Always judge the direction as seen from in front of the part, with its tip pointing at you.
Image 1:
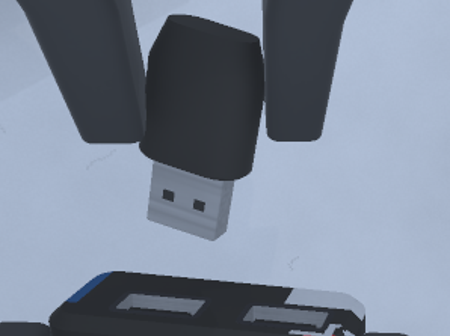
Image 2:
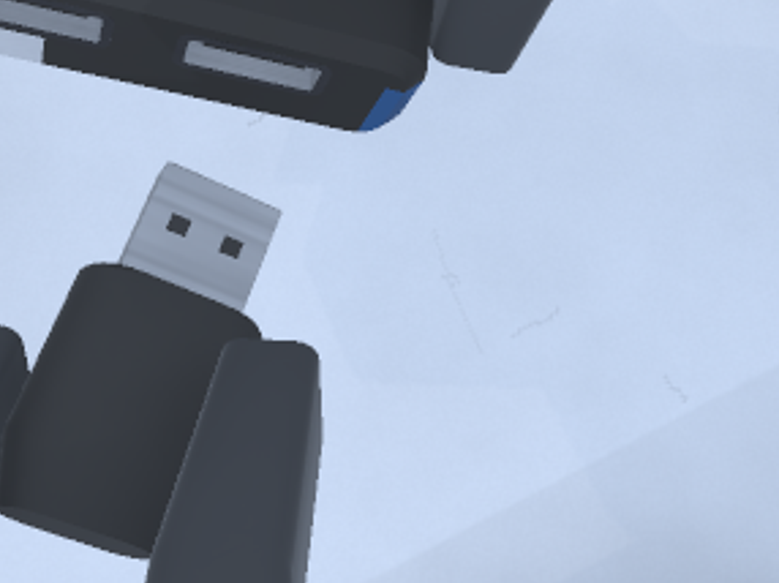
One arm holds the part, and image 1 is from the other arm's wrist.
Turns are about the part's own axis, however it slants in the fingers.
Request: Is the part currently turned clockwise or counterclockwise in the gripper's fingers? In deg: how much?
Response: Counterclockwise, 27°
